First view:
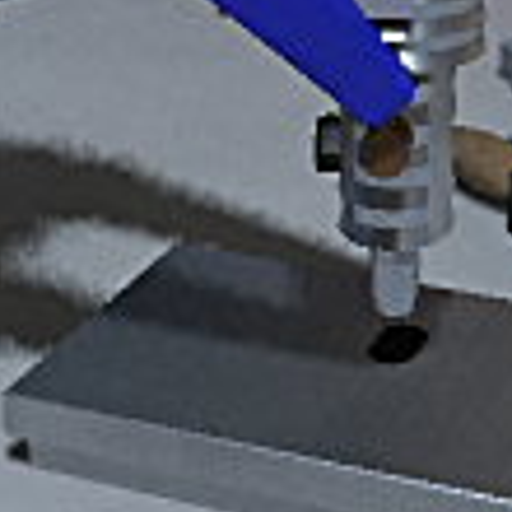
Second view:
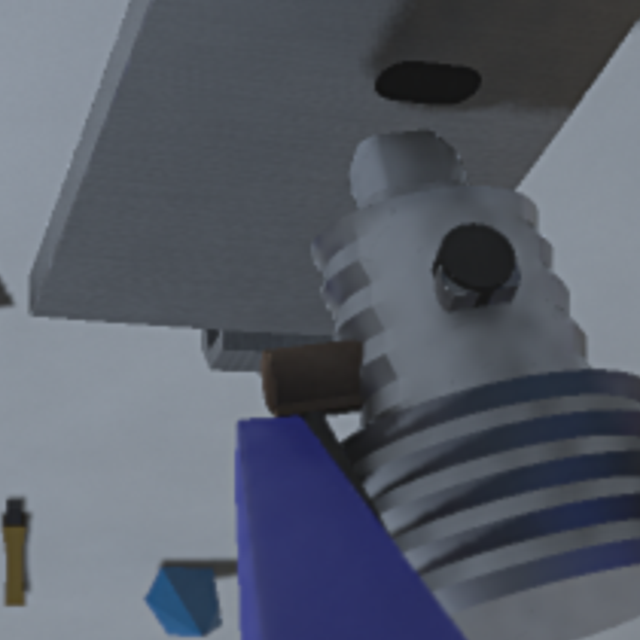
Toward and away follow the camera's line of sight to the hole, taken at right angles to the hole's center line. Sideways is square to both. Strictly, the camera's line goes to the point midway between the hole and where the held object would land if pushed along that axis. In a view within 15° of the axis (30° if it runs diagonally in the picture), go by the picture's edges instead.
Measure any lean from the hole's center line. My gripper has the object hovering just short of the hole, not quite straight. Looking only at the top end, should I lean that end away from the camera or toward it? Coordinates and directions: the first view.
Toward the camera.

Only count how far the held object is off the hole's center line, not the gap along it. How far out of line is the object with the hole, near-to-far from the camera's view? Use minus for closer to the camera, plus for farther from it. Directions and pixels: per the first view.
-6.7 mm

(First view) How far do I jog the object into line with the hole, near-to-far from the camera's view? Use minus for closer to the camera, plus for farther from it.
+6.7 mm

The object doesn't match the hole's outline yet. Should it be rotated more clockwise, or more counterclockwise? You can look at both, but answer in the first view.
It should be rotated more clockwise.
